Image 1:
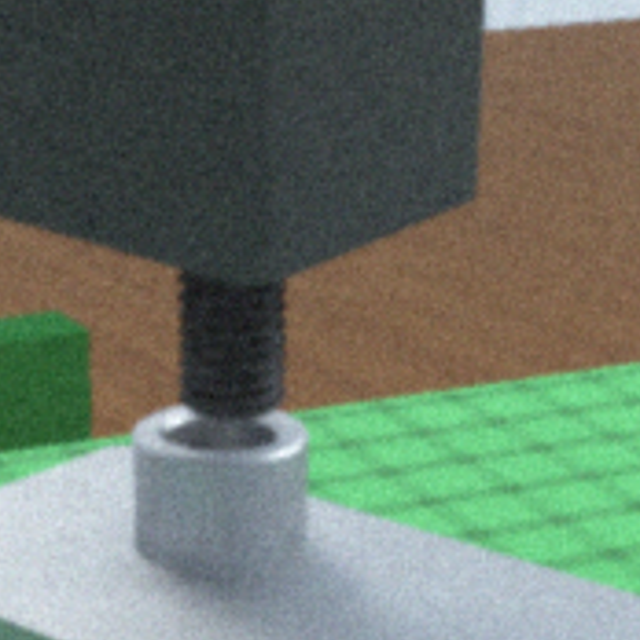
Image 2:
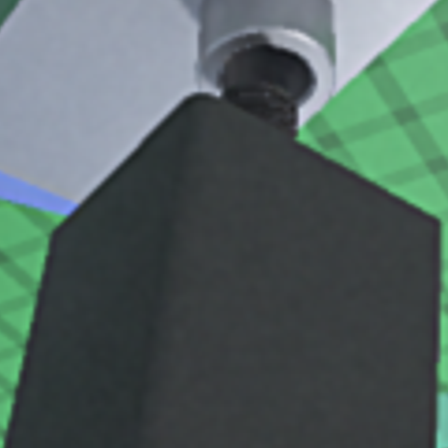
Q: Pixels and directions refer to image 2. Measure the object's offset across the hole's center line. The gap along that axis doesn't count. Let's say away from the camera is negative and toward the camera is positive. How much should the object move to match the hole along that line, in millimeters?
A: +1.2 mm
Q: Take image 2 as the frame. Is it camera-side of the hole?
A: No.
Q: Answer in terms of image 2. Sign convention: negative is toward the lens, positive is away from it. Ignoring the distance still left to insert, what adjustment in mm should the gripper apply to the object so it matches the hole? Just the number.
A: -1.2
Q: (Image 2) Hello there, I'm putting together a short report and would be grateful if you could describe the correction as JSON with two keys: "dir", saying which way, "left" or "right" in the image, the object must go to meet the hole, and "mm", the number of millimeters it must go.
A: {"dir": "right", "mm": 1.0}
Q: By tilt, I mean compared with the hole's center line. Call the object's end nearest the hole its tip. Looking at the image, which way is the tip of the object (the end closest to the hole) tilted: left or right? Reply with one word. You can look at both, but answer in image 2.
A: right
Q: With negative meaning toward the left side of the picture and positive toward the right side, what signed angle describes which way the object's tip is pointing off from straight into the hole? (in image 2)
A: +5°
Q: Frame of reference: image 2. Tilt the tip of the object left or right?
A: Left
